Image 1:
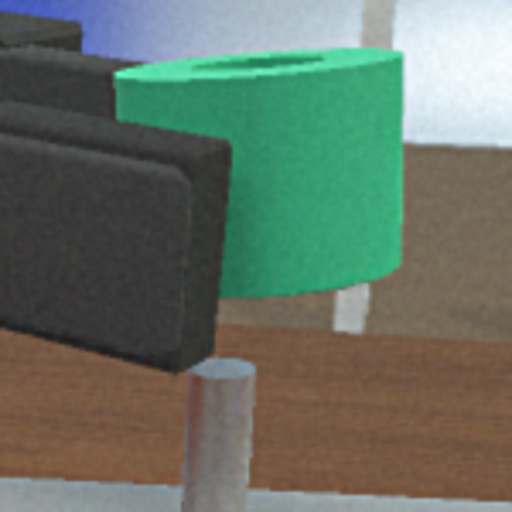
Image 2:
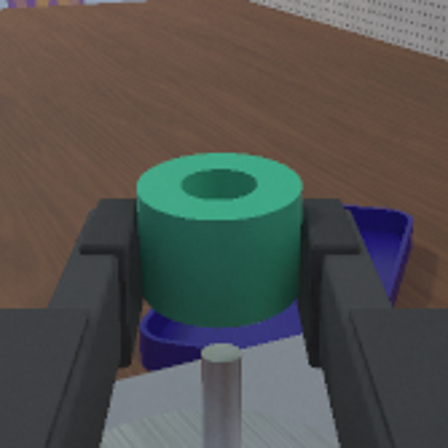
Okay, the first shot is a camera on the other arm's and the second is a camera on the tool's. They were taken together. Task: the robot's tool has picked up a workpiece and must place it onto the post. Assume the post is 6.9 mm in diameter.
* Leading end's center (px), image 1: (261, 269)
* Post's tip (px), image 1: (221, 367)
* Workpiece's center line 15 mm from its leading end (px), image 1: (258, 108)
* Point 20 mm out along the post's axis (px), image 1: (233, 167)
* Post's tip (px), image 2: (221, 352)
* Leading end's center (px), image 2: (220, 286)
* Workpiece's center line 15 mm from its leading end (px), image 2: (219, 206)
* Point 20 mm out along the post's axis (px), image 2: (221, 243)
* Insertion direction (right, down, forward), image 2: [0.00, 0.94, 0.35]
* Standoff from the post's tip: 1.06 cm
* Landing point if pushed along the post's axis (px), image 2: (220, 342)
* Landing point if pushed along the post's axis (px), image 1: (254, 374)
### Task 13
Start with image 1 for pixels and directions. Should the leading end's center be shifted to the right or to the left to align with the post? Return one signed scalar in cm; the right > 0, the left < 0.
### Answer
-0.33
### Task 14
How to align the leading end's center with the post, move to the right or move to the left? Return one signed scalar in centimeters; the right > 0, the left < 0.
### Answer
-0.33
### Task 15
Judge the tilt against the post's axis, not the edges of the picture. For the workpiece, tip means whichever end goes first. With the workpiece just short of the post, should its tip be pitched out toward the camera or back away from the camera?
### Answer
Back away from the camera
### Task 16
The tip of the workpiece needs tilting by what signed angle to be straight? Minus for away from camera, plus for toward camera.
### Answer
-3°
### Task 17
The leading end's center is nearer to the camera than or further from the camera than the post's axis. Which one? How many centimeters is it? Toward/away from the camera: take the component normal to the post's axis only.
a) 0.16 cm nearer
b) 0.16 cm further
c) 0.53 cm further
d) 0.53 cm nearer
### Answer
a
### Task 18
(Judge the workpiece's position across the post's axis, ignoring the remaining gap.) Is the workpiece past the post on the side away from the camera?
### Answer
No
